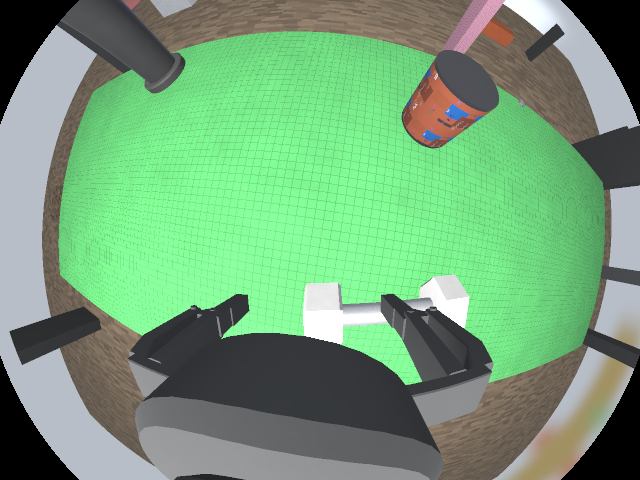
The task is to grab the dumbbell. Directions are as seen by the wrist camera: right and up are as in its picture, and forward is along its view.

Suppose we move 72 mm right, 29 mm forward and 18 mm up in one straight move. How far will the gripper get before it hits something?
All the way

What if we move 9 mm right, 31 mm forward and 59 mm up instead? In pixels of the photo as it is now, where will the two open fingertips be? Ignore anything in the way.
(267, 230) and (381, 229)

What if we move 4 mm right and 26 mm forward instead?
(261, 295) and (377, 294)

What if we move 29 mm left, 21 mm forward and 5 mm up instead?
(226, 288) and (341, 291)

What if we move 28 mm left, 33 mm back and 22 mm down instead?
(201, 339) and (349, 350)
